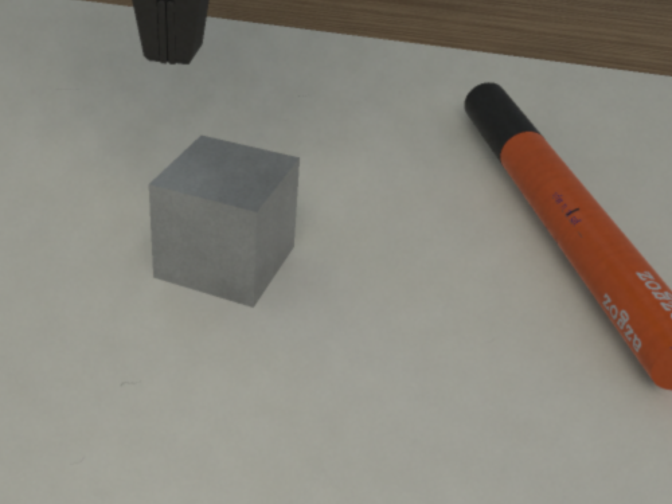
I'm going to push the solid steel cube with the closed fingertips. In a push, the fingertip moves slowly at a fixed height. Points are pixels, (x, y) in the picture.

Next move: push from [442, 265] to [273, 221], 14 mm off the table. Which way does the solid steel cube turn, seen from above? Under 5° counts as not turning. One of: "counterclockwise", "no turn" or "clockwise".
counterclockwise
